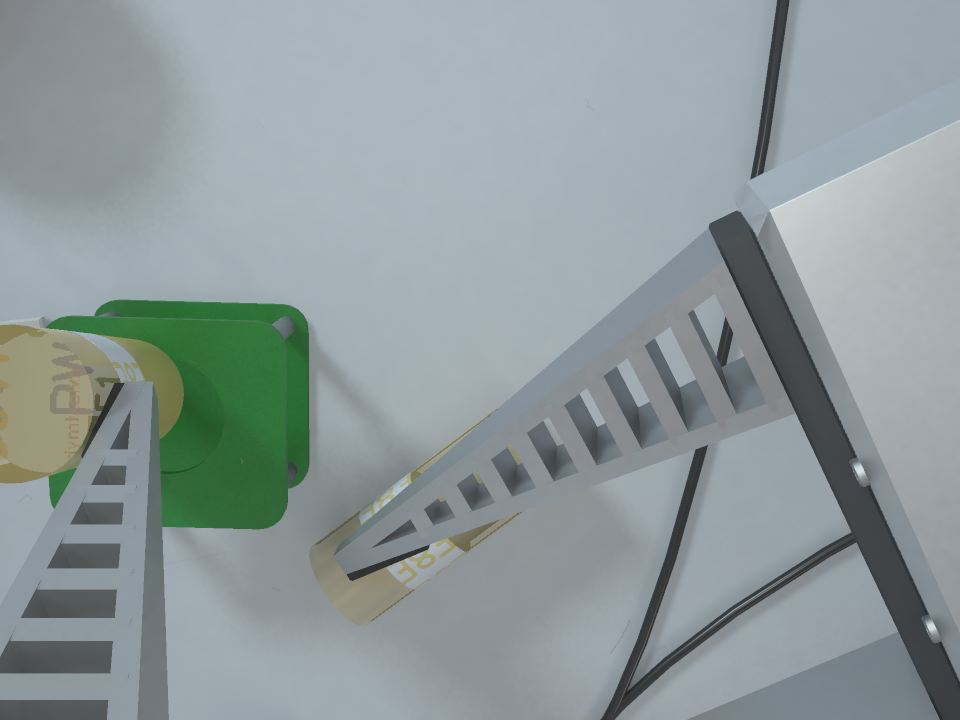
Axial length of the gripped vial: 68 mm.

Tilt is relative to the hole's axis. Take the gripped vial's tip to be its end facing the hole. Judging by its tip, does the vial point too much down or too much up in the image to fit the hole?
down

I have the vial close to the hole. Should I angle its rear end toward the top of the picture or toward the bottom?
Bottom

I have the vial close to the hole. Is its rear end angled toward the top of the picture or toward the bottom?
Top

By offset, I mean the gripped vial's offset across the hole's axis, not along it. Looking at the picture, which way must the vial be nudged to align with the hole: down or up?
Down

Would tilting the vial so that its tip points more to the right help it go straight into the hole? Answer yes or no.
yes

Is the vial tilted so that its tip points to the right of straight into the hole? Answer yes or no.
no

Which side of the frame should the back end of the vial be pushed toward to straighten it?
Left

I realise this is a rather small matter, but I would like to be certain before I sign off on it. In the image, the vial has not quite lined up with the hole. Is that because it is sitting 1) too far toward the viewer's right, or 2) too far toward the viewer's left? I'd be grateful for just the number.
2
